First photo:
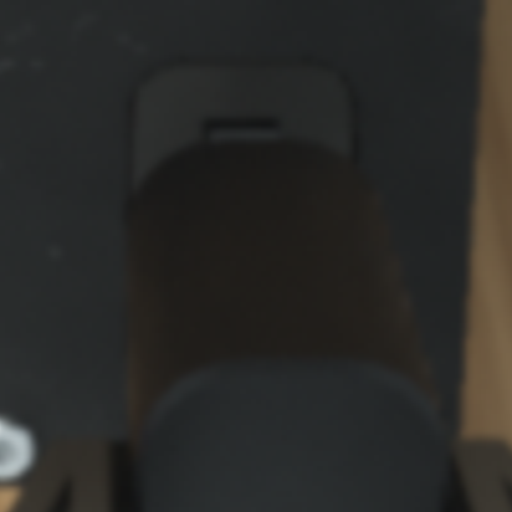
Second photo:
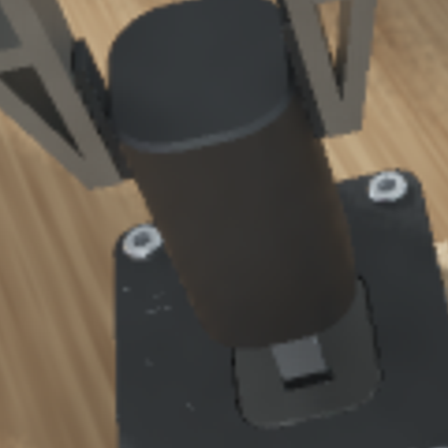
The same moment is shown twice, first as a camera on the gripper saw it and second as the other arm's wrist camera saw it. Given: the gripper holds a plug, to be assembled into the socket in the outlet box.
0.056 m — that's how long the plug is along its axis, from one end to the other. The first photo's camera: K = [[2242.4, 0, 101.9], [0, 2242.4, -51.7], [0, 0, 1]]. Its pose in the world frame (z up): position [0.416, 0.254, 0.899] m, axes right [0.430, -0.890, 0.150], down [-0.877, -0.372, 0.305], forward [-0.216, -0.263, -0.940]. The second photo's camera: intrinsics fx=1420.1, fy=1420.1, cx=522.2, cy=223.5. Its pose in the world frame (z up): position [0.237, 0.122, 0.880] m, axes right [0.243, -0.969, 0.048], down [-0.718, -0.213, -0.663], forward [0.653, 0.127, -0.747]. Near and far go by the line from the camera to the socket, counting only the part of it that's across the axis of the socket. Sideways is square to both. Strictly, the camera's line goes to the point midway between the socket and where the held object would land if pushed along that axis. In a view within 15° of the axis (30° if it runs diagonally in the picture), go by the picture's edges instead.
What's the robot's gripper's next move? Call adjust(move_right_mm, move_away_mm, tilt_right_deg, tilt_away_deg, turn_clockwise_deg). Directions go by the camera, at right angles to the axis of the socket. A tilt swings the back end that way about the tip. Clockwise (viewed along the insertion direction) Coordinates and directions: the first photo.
adjust(0.1, 0.0, 0, 0, 0)
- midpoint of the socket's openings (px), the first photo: (241, 191)
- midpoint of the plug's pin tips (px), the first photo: (241, 199)
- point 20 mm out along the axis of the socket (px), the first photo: (255, 286)
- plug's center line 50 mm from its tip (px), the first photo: (284, 480)
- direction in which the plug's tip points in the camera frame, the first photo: [0.00, -0.31, 0.95]
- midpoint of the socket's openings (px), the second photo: (303, 344)
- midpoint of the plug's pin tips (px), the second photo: (300, 338)
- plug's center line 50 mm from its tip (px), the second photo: (212, 102)
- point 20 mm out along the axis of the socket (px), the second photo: (272, 262)
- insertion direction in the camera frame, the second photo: [0.10, 0.64, 0.76]
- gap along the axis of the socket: 2 mm
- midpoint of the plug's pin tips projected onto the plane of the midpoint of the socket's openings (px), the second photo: (303, 344)
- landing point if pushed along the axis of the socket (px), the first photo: (240, 191)
